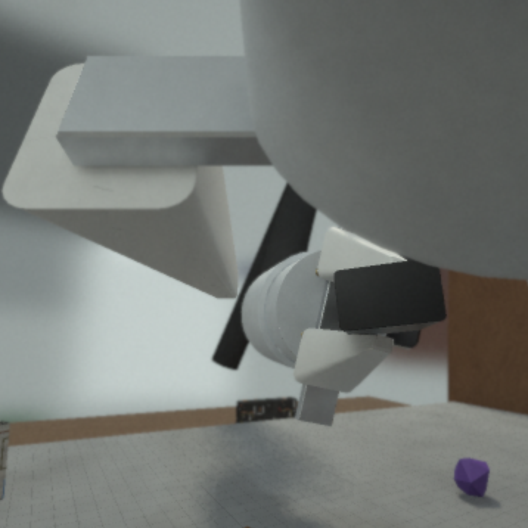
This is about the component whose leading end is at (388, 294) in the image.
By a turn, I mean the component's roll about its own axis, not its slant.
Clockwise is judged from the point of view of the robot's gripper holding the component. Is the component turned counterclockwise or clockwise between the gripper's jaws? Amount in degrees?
Clockwise, 18°
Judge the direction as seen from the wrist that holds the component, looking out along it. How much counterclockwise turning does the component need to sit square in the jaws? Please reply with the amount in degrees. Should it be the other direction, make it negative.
18
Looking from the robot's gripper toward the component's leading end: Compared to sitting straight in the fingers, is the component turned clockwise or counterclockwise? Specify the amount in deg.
Clockwise, 18°
